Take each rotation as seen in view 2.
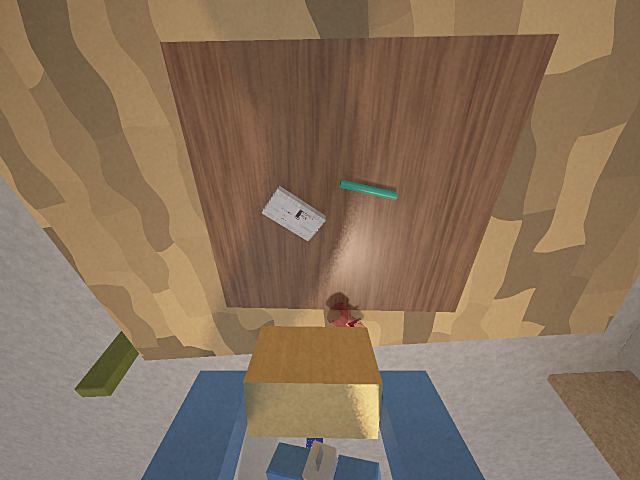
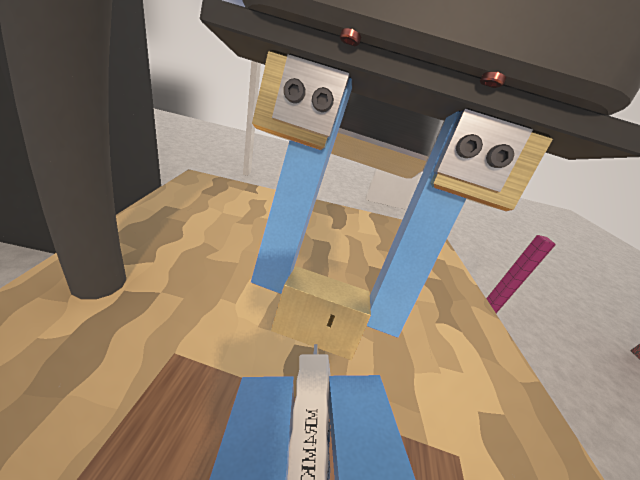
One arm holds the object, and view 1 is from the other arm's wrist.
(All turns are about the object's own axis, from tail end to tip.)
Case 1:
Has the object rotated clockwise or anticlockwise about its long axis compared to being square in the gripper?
Anticlockwise
